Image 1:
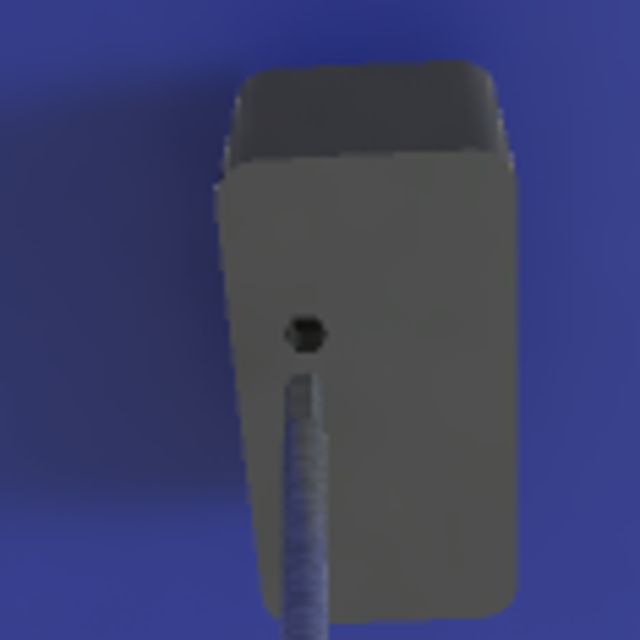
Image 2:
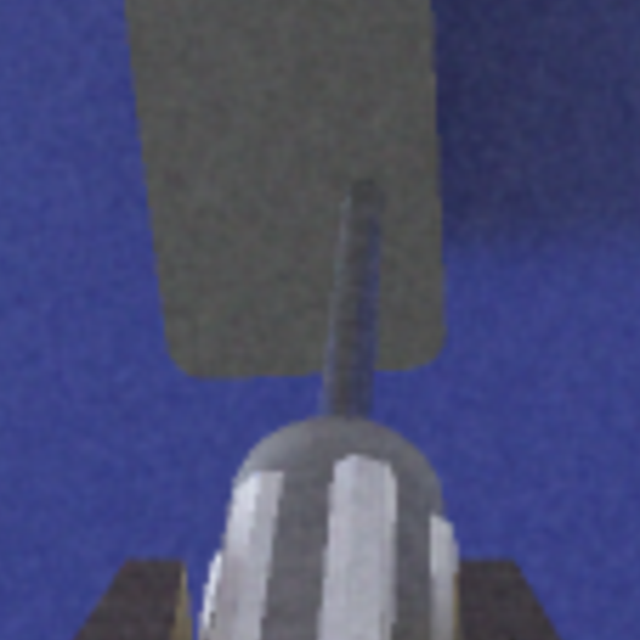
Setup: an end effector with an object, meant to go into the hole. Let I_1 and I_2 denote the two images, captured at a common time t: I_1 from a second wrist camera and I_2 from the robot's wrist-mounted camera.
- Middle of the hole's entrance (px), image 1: (306, 334)
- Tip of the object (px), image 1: (303, 386)
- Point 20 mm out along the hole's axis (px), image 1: (301, 420)
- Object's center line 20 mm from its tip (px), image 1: (303, 484)
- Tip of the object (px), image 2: (364, 195)
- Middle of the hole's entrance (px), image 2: (363, 203)
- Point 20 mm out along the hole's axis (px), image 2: (362, 279)
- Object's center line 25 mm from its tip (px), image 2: (356, 288)
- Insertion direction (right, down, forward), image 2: [-0.02, -0.47, 0.88]
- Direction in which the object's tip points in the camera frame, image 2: [0.01, -0.44, 0.90]
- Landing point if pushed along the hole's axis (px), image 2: (364, 174)
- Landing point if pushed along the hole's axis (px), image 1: (305, 361)
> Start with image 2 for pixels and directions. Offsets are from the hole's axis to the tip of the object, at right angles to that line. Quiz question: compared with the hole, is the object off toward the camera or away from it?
Toward it
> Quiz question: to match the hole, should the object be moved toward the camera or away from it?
Away from it
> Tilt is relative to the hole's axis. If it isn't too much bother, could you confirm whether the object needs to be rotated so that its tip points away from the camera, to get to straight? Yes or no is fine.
No
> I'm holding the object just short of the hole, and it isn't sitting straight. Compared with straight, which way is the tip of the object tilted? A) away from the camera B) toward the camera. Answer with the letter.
A
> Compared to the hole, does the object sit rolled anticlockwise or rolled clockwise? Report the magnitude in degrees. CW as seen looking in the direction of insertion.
Hard to tell from this view: somewhere between 13° clockwise and 24° anticlockwise. A closer look or another angle would help.
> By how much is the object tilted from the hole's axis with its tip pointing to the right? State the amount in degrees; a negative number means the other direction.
+2
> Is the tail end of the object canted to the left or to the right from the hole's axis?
Left
